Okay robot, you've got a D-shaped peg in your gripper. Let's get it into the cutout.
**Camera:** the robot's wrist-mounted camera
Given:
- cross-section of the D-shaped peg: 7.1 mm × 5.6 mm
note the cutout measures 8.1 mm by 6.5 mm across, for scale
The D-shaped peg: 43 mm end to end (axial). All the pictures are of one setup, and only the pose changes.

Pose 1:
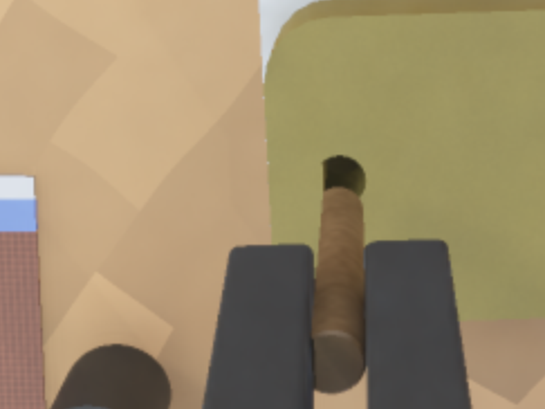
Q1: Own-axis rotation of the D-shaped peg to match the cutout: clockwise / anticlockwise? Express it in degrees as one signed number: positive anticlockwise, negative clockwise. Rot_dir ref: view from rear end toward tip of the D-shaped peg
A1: 0
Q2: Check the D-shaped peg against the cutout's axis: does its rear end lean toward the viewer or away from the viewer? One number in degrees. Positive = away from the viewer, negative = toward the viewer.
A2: 0
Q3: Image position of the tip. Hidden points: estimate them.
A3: [338, 210]

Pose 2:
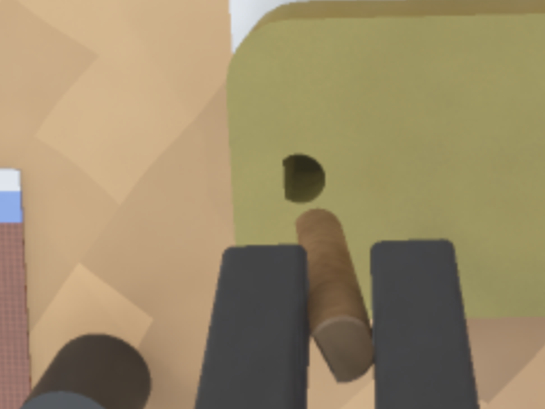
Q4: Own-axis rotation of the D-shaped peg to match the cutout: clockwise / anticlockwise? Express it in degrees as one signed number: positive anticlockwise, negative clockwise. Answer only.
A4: -25
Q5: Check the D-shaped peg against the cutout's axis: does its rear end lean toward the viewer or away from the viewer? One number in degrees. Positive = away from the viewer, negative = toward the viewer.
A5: -8
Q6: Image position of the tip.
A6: [317, 232]

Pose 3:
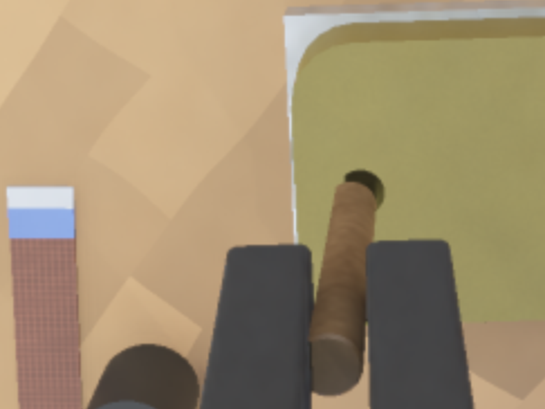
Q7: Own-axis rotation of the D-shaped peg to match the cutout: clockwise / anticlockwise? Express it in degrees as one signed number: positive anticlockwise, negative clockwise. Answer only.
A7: 0
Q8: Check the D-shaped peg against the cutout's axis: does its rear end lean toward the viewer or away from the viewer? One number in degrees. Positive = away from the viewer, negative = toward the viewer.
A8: 2
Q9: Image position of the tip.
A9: [351, 204]

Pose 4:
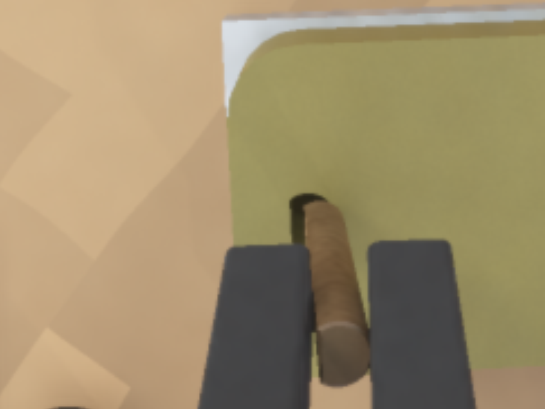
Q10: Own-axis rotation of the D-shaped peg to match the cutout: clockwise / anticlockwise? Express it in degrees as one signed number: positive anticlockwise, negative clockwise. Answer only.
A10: 0
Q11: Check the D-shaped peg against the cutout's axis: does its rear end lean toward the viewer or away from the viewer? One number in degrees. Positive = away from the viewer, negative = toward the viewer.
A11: 0
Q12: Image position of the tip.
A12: [319, 224]

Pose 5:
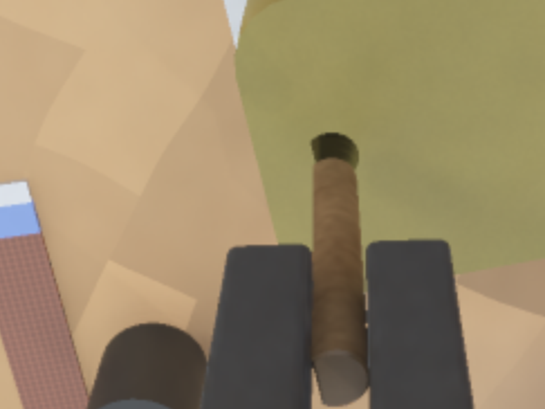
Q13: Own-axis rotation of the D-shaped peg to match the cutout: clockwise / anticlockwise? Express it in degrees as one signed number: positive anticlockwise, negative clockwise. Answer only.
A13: 0
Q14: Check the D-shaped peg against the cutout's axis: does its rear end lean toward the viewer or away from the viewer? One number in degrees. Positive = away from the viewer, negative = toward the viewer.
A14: 0
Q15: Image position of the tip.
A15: [331, 179]

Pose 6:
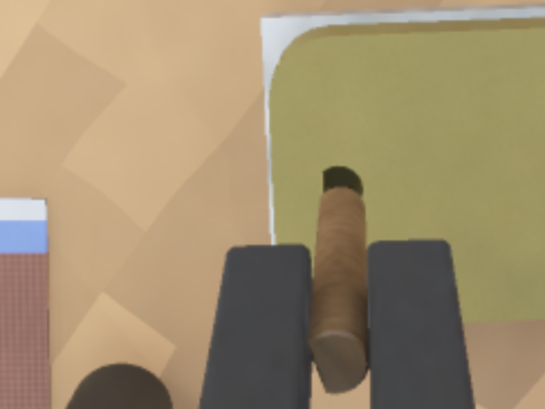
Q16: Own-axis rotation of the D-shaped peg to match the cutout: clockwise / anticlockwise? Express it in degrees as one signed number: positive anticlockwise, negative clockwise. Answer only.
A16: -17
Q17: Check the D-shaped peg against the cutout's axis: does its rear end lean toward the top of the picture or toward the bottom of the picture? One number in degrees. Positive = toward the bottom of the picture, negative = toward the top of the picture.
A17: 5
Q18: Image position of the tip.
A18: [340, 210]

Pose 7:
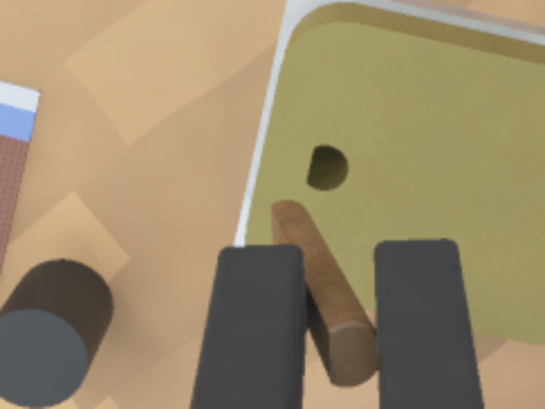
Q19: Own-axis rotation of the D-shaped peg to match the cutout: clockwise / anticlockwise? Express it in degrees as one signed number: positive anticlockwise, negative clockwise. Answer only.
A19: -15
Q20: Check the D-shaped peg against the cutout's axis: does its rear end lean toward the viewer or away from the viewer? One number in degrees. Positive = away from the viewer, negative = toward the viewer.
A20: -6
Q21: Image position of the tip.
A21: [285, 223]

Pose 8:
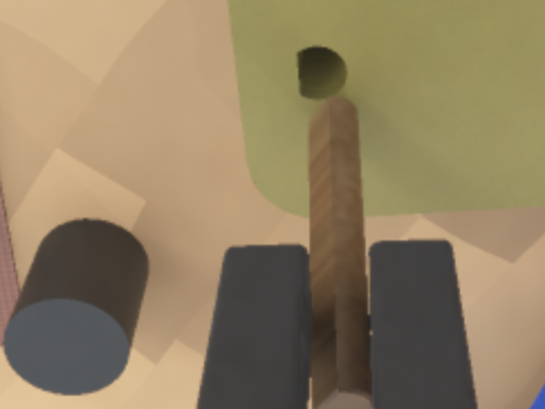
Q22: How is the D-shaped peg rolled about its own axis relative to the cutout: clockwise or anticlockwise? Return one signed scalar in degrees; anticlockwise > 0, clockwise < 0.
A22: -32
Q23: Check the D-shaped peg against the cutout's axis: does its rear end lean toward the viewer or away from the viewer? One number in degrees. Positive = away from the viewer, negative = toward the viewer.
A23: 16
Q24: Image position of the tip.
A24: [331, 112]
